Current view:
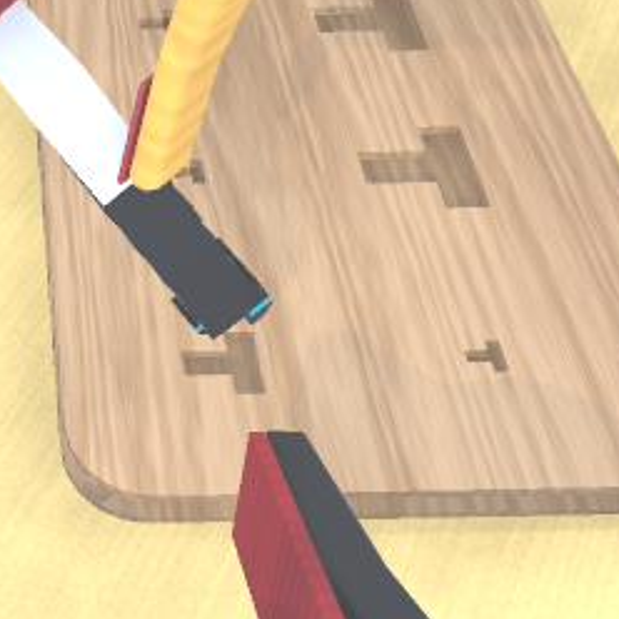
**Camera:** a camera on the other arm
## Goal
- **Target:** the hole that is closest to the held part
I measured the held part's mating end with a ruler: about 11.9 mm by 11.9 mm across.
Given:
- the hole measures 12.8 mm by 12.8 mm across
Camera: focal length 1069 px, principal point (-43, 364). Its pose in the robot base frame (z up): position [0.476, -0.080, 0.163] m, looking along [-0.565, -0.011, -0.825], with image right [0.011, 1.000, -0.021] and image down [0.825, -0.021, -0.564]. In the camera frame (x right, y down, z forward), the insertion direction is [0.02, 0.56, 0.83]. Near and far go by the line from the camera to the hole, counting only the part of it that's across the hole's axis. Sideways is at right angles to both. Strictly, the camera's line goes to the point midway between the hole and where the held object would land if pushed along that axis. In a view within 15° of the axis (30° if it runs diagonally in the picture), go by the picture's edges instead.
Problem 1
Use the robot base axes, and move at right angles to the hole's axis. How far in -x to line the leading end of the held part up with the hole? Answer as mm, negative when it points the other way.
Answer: 0
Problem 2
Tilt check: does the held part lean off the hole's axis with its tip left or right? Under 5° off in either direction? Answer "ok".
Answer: Right
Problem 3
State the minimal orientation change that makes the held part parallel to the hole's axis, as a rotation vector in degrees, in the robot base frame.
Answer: [-34, 1, 0]
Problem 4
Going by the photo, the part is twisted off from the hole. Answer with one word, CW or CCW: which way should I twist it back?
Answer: CW
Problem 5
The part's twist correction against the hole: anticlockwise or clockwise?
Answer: The twist correction is clockwise.
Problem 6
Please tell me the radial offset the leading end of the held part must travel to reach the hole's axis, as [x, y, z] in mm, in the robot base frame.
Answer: [-0.2, 0.3, 0.0]
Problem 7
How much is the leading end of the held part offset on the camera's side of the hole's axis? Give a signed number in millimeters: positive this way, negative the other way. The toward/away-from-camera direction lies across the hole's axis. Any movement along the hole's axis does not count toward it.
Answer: 0
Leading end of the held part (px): (234, 317)
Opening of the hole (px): (221, 361)
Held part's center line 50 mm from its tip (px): (80, 125)
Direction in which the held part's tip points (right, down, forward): [0.57, 0.47, 0.67]
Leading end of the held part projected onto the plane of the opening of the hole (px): (219, 362)
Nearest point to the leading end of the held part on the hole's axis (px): (236, 316)
